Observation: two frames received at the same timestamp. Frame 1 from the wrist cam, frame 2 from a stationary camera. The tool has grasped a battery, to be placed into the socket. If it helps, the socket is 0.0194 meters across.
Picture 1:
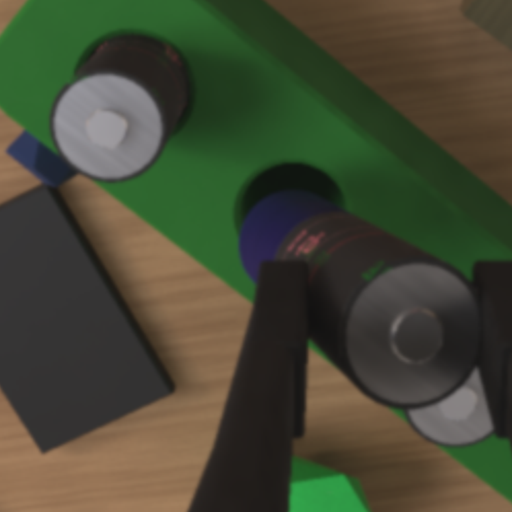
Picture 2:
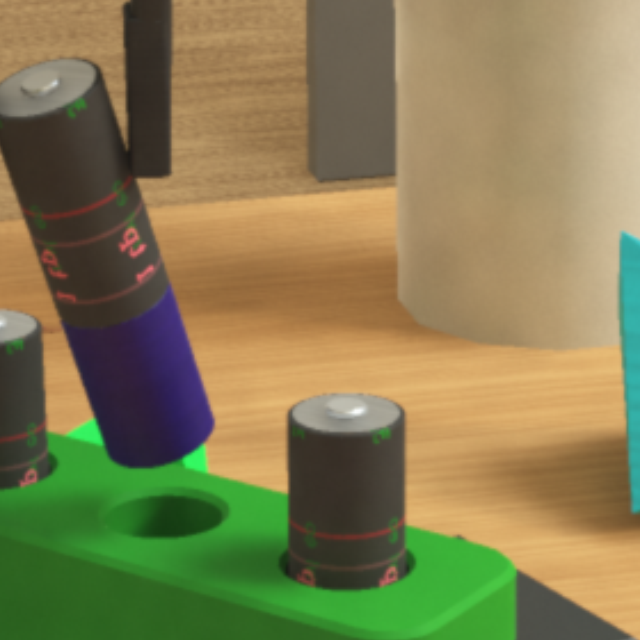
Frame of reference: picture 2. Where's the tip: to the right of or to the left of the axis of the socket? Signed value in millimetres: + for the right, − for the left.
-0.1

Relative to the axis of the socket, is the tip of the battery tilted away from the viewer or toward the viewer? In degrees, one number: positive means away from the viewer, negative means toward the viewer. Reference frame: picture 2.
12

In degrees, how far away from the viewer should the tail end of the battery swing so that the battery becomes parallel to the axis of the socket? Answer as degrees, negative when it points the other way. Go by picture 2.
12

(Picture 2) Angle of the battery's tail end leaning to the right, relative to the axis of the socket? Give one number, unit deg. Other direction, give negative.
-14

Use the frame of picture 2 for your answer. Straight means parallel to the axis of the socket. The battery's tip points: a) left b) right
b
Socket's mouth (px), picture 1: (293, 215)
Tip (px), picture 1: (291, 243)
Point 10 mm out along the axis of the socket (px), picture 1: (291, 234)
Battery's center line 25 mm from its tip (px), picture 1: (328, 270)
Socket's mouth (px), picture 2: (163, 512)
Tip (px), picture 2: (160, 436)
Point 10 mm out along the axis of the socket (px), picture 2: (162, 455)
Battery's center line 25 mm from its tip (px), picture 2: (117, 308)
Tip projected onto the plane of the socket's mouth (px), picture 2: (163, 511)
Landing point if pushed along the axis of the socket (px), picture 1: (293, 217)
